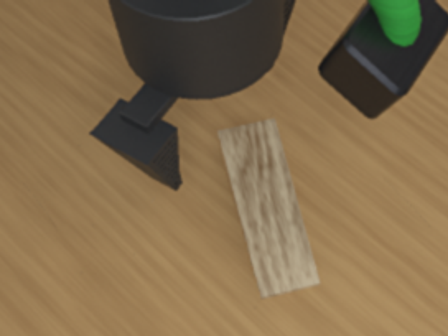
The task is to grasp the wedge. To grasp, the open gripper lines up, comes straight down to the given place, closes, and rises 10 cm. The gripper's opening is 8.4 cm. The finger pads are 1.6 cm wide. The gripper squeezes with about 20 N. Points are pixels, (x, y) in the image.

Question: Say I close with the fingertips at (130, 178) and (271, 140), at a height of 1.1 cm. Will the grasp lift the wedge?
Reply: No
